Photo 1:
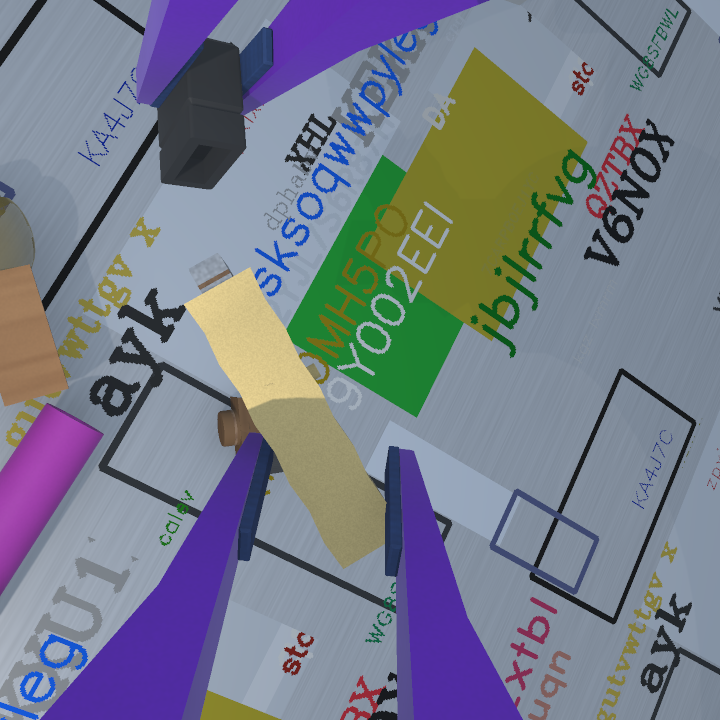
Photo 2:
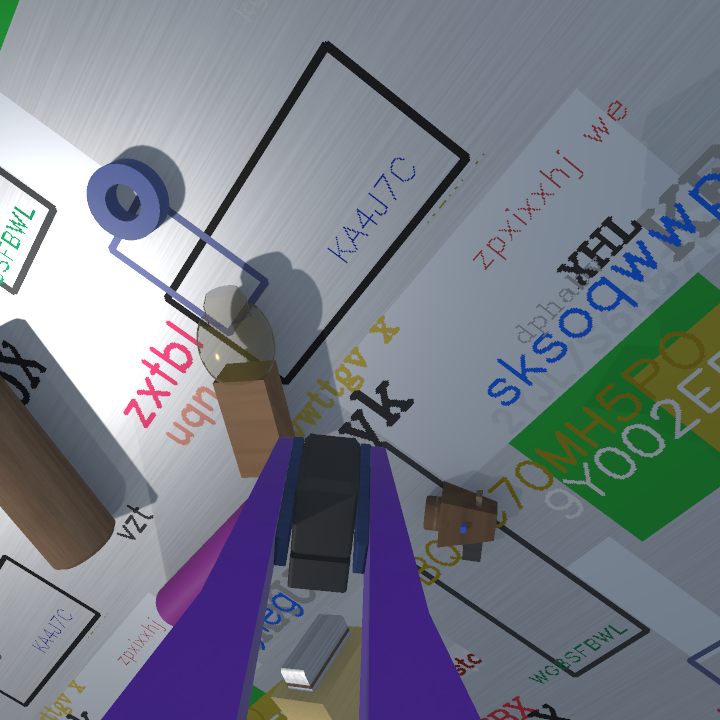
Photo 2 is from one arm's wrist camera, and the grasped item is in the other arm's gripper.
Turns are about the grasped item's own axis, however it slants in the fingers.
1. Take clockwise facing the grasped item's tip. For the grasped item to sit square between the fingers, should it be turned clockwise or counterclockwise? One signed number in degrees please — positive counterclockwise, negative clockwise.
-5
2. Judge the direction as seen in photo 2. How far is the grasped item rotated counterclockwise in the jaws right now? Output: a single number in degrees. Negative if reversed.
5
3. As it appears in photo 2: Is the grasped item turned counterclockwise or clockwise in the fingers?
counterclockwise
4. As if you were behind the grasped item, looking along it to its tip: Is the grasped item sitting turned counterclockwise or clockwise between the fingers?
clockwise
